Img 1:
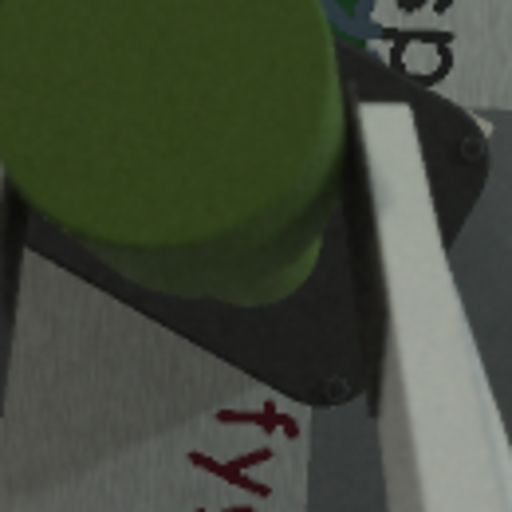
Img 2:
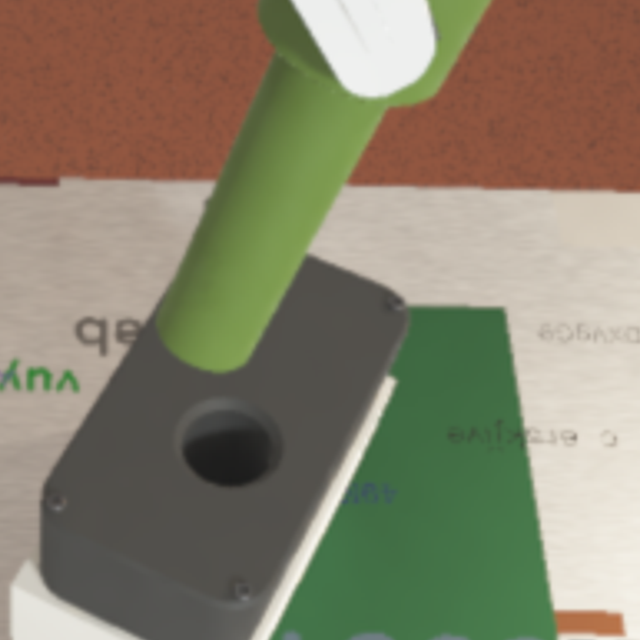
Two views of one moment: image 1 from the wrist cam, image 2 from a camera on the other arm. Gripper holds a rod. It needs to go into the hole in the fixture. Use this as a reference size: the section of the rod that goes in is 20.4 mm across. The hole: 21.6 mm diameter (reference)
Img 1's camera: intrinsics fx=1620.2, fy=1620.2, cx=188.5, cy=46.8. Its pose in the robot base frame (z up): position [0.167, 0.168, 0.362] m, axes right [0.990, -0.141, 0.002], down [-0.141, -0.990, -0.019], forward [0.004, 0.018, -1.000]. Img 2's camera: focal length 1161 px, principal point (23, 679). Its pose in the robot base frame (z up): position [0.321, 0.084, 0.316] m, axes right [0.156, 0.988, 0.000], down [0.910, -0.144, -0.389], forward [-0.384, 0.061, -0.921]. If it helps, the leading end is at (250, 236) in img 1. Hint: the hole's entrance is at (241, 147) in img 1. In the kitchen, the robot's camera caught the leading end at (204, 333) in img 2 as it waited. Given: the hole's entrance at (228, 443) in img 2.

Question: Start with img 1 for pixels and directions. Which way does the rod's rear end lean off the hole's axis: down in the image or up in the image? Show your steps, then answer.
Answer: Leading end at (250, 236)
50 mm back along its center line: (213, 172)
If it were straight, that would be at (268, 278)
The difference has a component of 105.2 px up in the image
At about 8.69 px/mm, that's 105.2 / 8.69 = 12.1 mm
Its rear end leans asin(12.1 / 50) = 14° that way, so its leading end points down in the image
=> up
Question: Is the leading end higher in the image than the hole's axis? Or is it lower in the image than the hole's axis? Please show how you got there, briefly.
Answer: Leading end at (250, 236), hole at (241, 147)
Gap along the axis ≈ 38.7 mm
Pushed straight in, it lands at (241, 213)
Its miss has a component of 66.7 px down in the image
Scale that way ≈ 5.91 px/mm
Offset = 66.7 / 5.91 = 11.3 mm
=> lower
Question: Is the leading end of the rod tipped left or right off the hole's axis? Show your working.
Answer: Leading end at (250, 236)
50 mm back along its center line: (213, 172)
If it were straight, that would be at (268, 278)
The difference has a component of 54.2 px left
At about 8.67 px/mm, that's 54.2 / 8.67 = 6.3 mm
Its rear end leans asin(6.3 / 50) = 7° that way, so its leading end points right
=> right
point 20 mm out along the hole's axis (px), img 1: (245, 152)
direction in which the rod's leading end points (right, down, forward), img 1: [0.12, 0.26, 0.96]
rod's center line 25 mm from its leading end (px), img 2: (254, 232)
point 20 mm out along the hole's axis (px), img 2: (243, 389)
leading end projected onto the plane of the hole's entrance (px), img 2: (180, 443)
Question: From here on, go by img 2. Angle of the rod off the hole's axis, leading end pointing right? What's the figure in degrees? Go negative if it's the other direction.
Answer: -11
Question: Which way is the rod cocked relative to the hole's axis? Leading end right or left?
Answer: left
